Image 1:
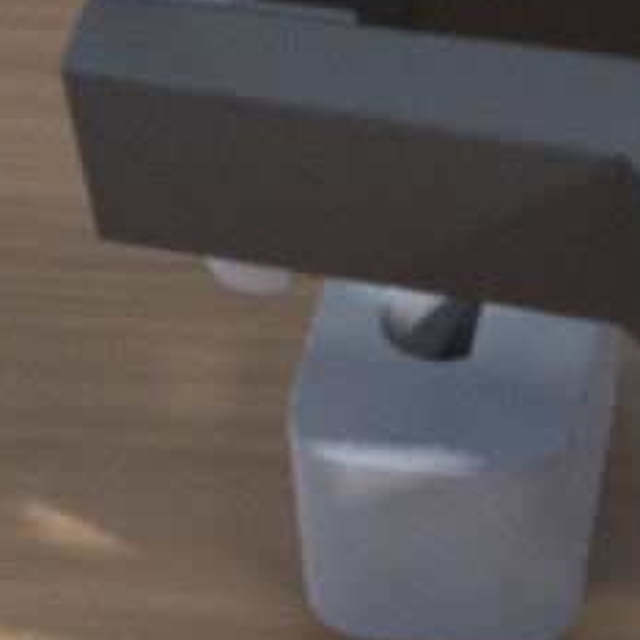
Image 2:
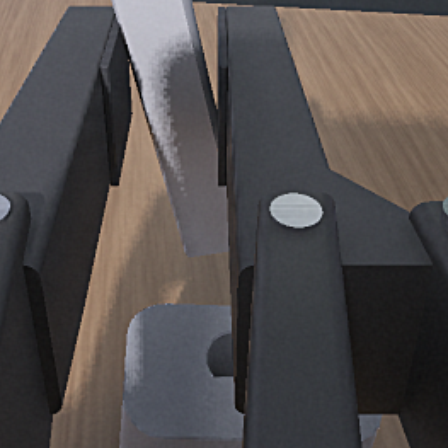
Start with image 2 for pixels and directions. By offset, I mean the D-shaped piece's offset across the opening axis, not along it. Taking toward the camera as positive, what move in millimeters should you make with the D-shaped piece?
13.9 mm
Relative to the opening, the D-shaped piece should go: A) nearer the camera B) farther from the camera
A
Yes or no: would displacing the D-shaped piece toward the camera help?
Yes
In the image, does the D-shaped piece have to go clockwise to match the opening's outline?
No.
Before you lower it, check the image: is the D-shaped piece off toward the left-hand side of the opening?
Yes
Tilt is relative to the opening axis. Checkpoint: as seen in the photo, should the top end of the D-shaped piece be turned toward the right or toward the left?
right
